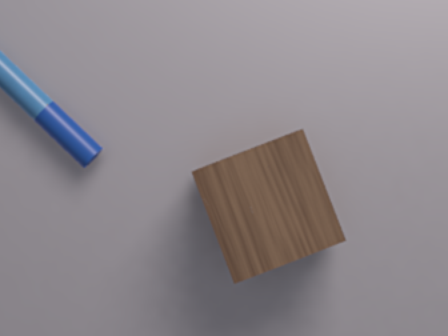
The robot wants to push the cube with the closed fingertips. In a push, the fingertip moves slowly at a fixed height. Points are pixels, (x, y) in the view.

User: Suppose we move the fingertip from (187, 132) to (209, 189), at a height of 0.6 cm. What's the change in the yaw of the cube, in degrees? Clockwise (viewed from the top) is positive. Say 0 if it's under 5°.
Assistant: -30

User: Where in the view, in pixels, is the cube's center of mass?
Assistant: (267, 203)

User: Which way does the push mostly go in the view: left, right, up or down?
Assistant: down
